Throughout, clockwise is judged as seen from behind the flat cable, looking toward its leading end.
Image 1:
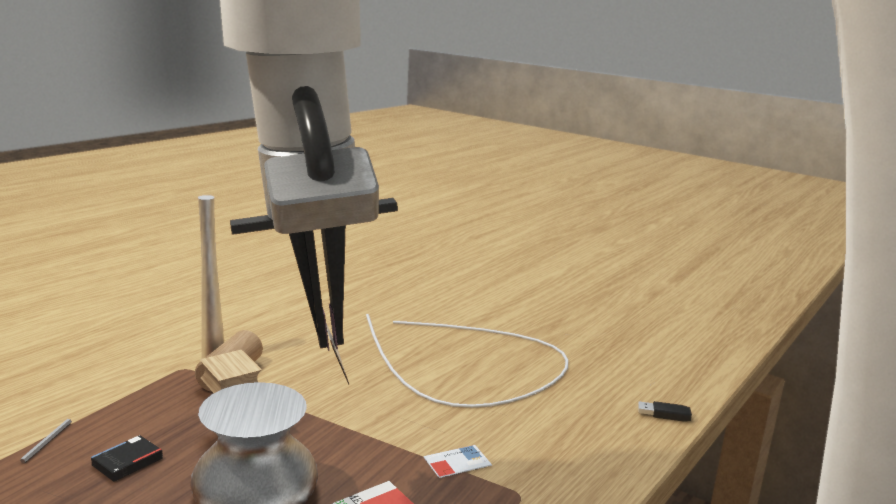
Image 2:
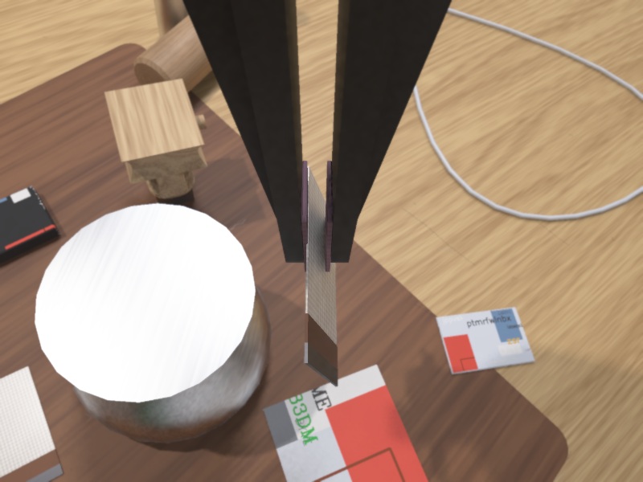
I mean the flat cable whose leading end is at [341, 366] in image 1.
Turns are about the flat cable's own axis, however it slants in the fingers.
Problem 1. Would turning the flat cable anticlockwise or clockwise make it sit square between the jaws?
anticlockwise
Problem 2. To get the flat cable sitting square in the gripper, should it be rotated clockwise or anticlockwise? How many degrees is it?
anticlockwise, 14 degrees
